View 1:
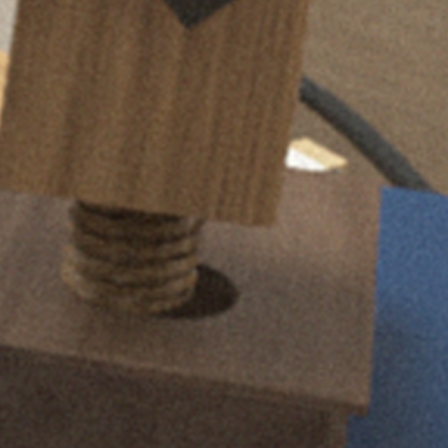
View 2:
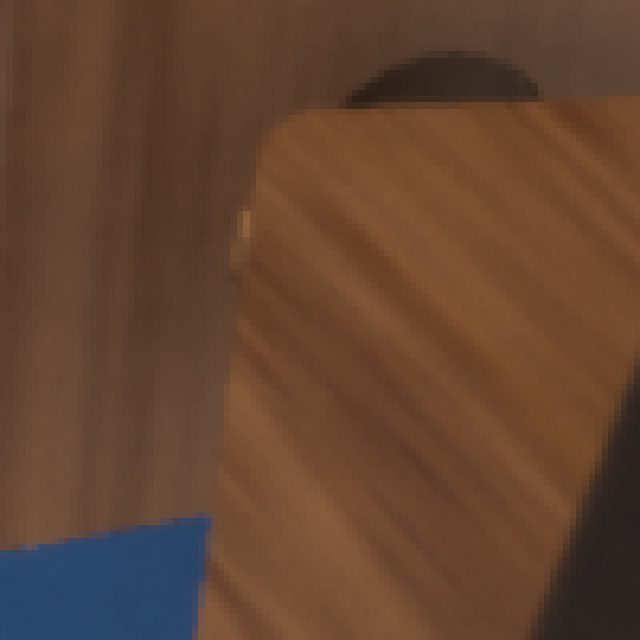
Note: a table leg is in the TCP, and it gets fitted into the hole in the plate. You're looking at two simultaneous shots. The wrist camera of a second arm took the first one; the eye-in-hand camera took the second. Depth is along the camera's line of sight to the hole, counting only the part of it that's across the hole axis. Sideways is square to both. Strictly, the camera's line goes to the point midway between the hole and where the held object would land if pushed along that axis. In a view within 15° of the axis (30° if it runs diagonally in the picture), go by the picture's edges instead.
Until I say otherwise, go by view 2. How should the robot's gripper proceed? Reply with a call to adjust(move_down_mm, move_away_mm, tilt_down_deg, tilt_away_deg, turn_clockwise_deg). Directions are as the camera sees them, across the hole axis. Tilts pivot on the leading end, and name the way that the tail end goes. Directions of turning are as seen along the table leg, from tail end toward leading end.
adjust(-4.1, 2.0, 0, 0, 0)
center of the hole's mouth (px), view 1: [164, 285]
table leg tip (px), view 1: [126, 284]
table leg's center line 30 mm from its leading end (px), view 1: [164, 35]
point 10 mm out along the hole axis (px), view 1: [177, 206]
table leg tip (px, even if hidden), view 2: [358, 228]
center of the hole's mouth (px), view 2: [428, 195]
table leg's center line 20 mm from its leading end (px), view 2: [547, 418]
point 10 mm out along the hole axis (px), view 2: [520, 281]
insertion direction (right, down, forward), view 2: [-0.60, -0.55, 0.58]
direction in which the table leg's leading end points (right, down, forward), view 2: [-0.60, -0.55, 0.58]
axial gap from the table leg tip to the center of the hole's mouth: 0.1 mm
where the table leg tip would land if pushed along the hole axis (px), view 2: [357, 227]
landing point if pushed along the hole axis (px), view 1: [126, 285]
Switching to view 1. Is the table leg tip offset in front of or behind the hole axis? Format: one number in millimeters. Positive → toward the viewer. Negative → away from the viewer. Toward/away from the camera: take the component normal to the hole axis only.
+1.5
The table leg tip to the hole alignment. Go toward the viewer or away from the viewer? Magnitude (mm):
away, 1.5 mm
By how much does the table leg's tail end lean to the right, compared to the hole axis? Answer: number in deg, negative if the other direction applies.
0
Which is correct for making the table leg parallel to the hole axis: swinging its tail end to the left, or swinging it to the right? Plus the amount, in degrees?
0°
